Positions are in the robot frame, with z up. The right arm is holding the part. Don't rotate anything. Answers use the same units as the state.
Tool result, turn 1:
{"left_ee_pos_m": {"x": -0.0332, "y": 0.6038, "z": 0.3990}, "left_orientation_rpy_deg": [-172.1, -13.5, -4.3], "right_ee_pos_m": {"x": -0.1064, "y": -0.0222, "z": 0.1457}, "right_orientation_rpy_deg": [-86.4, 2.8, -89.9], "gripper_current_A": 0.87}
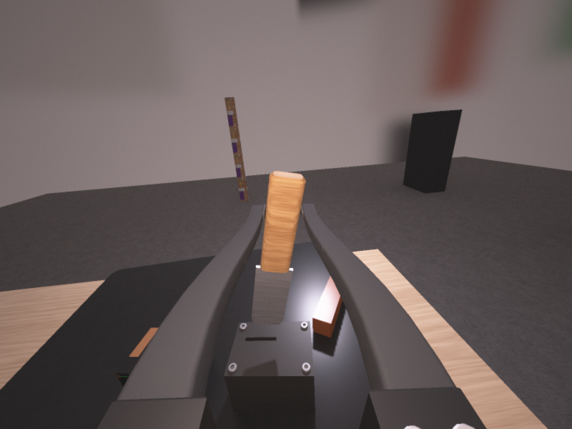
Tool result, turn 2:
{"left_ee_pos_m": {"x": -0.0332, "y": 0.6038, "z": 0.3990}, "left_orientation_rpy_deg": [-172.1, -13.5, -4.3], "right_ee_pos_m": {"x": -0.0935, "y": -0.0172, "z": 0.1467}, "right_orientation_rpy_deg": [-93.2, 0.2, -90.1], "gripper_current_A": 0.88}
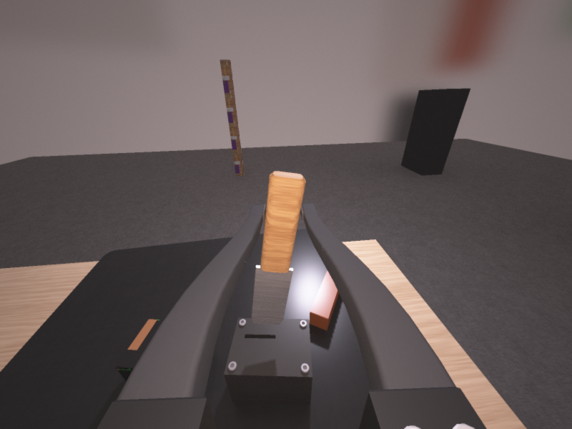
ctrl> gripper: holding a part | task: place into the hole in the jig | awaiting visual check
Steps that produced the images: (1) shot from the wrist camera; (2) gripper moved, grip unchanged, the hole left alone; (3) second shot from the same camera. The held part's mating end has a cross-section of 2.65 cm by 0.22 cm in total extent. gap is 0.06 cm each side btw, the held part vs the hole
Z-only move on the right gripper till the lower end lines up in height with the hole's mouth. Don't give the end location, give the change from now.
{"x": 0.0000, "y": 0.0000, "z": -0.0183}
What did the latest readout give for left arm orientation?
[-172.1, -13.5, -4.3]
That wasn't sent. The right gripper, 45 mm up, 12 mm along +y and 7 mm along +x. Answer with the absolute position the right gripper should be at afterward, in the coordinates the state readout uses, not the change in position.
{"x": -0.0865, "y": -0.0052, "z": 0.1917}
